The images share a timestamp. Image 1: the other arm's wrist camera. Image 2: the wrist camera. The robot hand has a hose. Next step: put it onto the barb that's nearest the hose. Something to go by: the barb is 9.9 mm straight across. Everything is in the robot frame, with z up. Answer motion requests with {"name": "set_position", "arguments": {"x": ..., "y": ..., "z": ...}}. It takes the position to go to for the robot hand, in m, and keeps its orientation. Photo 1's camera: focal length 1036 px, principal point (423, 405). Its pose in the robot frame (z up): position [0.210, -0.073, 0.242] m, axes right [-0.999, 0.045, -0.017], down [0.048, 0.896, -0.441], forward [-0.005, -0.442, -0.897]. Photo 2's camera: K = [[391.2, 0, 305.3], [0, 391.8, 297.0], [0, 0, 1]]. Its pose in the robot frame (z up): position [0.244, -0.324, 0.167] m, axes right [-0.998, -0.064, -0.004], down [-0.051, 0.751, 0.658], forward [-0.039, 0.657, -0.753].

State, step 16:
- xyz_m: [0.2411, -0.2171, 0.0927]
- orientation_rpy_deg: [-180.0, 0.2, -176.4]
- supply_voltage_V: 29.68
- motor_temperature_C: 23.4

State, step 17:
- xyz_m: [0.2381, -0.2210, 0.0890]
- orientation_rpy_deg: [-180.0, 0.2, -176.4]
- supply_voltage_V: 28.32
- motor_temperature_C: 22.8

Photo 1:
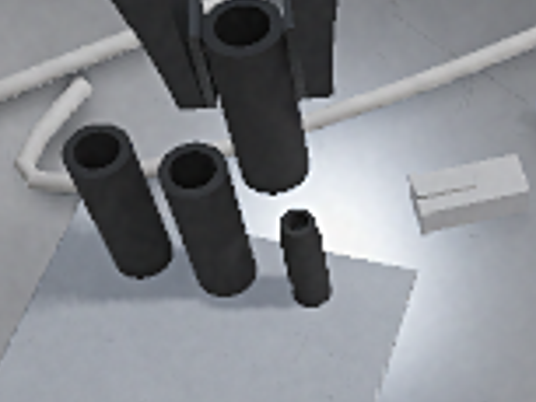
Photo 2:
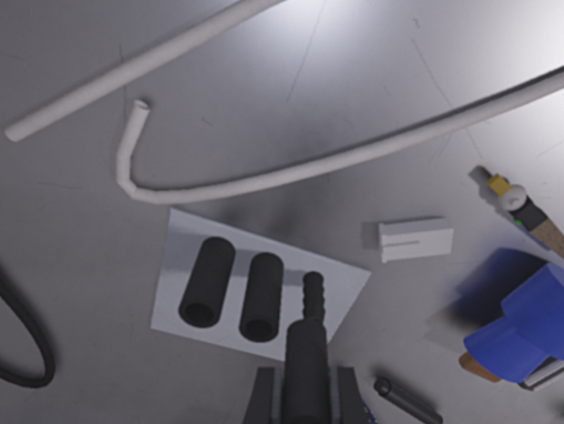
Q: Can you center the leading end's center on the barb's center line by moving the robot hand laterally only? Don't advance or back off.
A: {"name": "set_position", "arguments": {"x": 0.2347, "y": -0.2148, "z": 0.0890}}
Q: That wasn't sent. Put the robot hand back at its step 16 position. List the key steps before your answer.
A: Now at [0.2381, -0.2210, 0.0890]
Move by [0.0030, 0.0039, 0.0037]
x: 0.2381 + 0.0030 = 0.2411
y: -0.2210 + 0.0039 = -0.2171
z: 0.0890 + 0.0037 = 0.0927
Answer: {"name": "set_position", "arguments": {"x": 0.2411, "y": -0.2171, "z": 0.0927}}
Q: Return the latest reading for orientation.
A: [-180.0, 0.2, -176.4]
